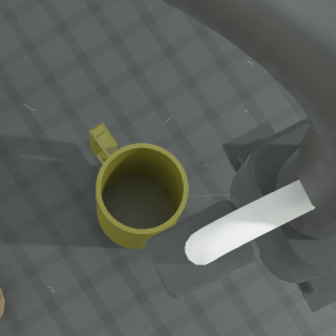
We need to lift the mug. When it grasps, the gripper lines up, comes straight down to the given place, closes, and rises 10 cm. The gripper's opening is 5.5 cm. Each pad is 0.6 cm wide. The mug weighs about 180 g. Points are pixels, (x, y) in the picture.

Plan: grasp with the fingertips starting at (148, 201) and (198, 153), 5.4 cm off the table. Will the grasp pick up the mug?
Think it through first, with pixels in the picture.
Way in: clear.
The fingers overlap it by 3.4 cm from their tips.
Width at the pads: 0.9 cm
Once gripped, the pads press on it about 10° from head-on.
Weight: about 180 g
Center of mass: (134, 194), 3.3 cm horizontally from the middle of where it's gripped
The pads can hold that.
Answer: Yes.
